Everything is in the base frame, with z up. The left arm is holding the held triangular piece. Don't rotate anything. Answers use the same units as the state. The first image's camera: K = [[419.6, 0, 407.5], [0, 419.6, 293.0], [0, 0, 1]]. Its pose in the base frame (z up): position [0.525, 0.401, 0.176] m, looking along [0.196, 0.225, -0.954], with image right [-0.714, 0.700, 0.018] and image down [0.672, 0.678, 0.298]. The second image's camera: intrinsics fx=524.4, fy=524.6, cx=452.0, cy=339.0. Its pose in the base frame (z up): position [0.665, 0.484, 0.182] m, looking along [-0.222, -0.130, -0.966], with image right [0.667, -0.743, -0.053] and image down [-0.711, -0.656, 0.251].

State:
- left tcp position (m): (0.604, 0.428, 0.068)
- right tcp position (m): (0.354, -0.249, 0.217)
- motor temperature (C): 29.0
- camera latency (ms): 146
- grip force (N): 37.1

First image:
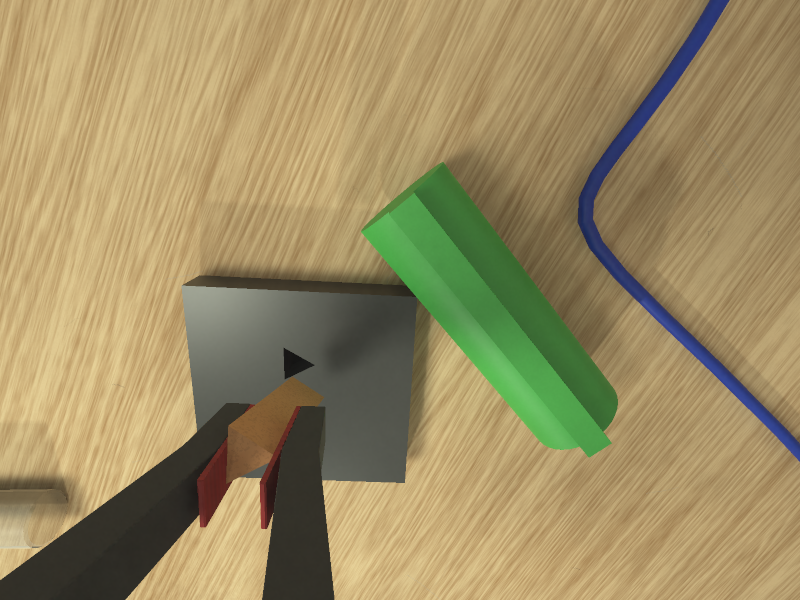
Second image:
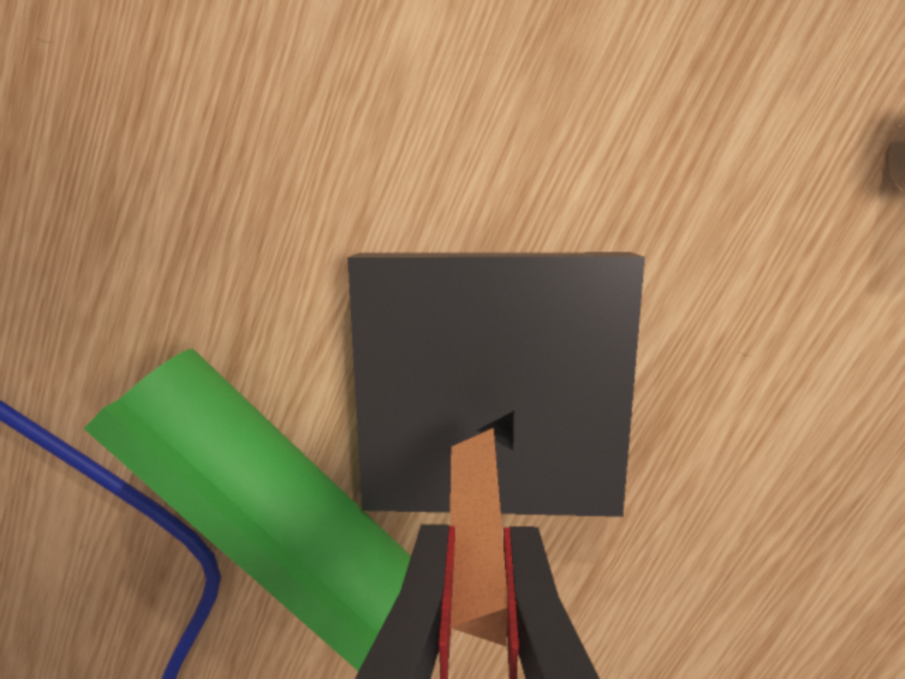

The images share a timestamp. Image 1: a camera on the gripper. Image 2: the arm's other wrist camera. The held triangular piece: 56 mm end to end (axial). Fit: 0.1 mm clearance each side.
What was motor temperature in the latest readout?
29.0 C

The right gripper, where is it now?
(0.354, -0.249, 0.217)

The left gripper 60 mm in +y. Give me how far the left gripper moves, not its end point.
(0.000, 0.060, 0.000)
